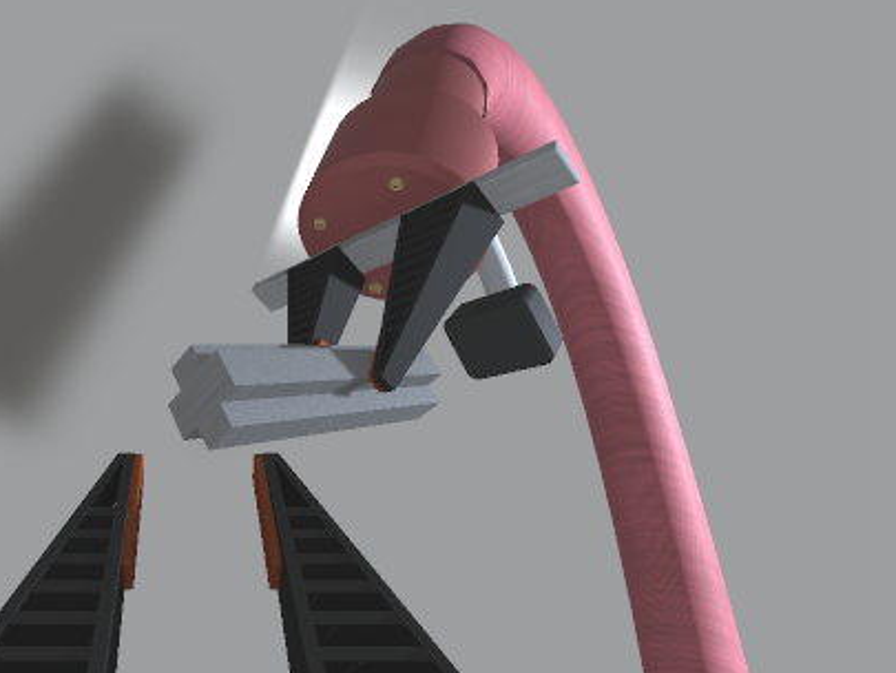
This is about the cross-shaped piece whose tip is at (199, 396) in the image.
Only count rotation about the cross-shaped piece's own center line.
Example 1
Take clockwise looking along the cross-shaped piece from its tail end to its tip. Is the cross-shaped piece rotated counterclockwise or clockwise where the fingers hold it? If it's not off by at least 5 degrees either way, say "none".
Clockwise
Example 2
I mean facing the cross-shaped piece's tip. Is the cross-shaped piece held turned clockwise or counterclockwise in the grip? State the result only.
Counterclockwise
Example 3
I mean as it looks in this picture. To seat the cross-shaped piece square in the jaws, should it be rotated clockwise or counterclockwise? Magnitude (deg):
Clockwise, 23 degrees
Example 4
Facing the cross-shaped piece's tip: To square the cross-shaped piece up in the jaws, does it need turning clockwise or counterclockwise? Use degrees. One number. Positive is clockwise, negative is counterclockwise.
23
